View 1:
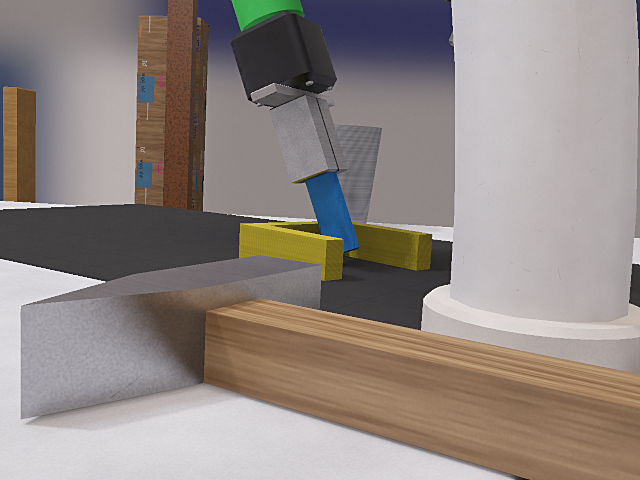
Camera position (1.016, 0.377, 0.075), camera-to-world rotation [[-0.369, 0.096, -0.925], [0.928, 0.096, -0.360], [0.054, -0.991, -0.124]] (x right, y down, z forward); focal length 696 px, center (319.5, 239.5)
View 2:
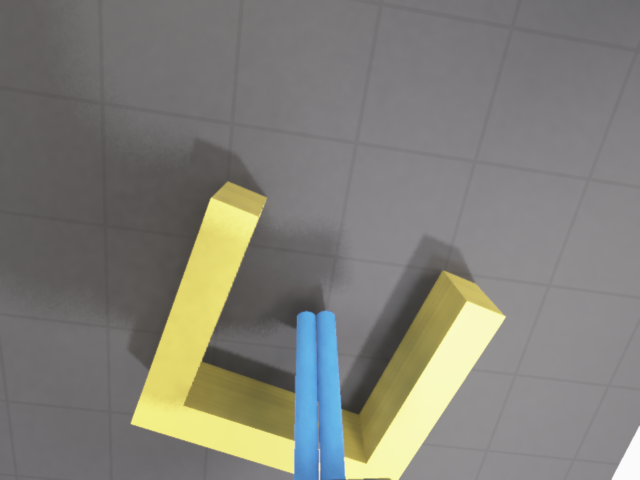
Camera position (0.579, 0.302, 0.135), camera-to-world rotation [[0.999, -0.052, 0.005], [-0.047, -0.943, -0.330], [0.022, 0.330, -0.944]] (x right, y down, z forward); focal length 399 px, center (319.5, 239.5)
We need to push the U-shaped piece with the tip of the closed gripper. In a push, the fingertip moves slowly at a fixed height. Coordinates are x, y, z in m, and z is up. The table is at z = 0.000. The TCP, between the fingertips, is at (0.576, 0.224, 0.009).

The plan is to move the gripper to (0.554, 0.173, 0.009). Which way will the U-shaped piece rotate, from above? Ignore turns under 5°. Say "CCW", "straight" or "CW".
straight
